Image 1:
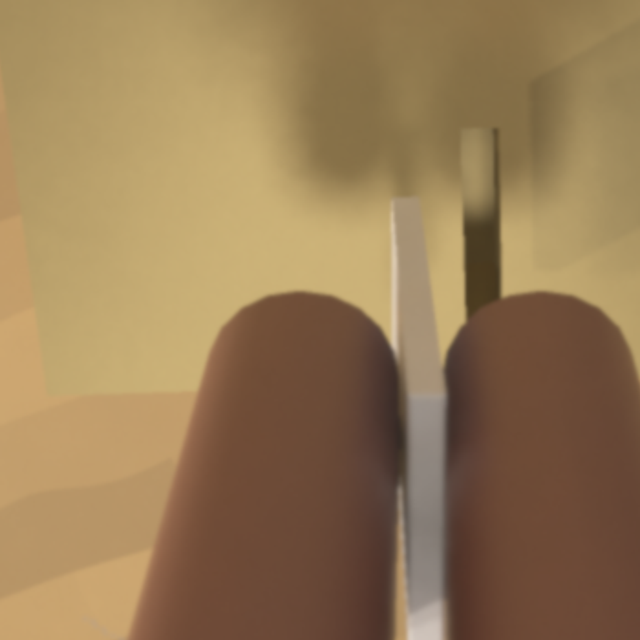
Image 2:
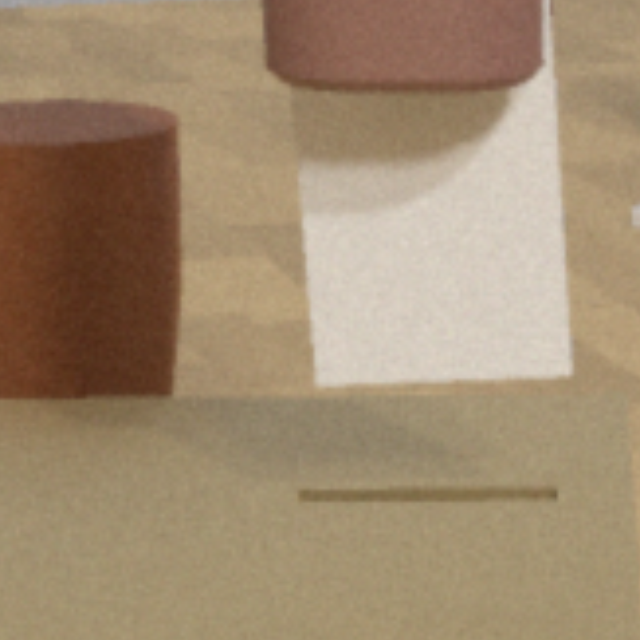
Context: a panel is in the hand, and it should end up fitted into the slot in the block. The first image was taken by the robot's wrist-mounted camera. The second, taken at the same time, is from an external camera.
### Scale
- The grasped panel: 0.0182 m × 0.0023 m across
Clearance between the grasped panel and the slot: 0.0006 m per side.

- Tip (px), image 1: (405, 298)
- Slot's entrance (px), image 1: (482, 230)
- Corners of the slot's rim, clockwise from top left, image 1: (460, 128), (499, 127), (502, 326), (465, 327)
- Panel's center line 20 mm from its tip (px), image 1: (414, 396)
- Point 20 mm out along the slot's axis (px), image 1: (491, 320)
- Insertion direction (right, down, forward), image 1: [0.00, -0.40, 0.92]
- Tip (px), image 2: (445, 379)
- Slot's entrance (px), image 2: (427, 494)
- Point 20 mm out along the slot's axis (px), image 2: (417, 228)
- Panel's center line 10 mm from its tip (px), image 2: (435, 240)
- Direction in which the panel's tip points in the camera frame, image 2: [0.02, 0.94, 0.34]
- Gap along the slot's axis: 10.5 mm
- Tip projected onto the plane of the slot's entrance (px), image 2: (450, 520)
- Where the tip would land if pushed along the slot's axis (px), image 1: (406, 252)

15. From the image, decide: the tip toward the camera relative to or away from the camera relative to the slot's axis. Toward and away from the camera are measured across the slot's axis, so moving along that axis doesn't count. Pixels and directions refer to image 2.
Toward

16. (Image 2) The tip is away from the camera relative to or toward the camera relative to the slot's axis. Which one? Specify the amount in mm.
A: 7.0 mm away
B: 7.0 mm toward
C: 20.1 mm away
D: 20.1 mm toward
B

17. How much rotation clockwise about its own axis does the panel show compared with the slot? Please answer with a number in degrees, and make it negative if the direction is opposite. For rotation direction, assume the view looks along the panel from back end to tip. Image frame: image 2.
2

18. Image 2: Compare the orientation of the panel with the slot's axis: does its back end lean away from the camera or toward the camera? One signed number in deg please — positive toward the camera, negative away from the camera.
-3

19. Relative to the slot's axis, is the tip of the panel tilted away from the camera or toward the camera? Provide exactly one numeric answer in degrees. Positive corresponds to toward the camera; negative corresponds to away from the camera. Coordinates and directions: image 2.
3

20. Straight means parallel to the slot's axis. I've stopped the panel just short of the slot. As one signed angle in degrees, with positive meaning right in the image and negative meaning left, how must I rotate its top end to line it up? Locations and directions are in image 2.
2°

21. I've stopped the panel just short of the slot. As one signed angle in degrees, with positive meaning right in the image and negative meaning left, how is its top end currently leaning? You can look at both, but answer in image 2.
-2°

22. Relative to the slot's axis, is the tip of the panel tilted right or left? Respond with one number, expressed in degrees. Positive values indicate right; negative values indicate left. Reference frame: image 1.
-2

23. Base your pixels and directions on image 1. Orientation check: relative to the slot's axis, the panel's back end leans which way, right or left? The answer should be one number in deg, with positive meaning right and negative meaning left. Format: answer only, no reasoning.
2
